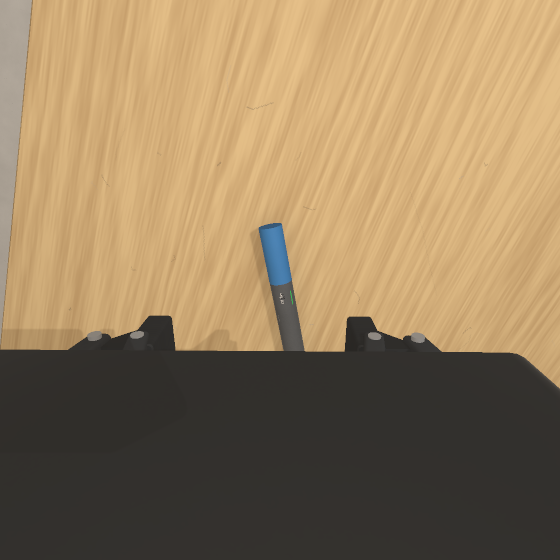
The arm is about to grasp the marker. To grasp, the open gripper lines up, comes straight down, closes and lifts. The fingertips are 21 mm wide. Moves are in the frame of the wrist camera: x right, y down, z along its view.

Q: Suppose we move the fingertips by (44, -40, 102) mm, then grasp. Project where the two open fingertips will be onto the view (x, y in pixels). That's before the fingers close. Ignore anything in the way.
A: (281, 258) and (382, 258)

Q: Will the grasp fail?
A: Yes

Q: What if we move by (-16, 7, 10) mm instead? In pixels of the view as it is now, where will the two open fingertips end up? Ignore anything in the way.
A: (145, 353) and (304, 354)

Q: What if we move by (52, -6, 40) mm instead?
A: (296, 316) and (430, 317)
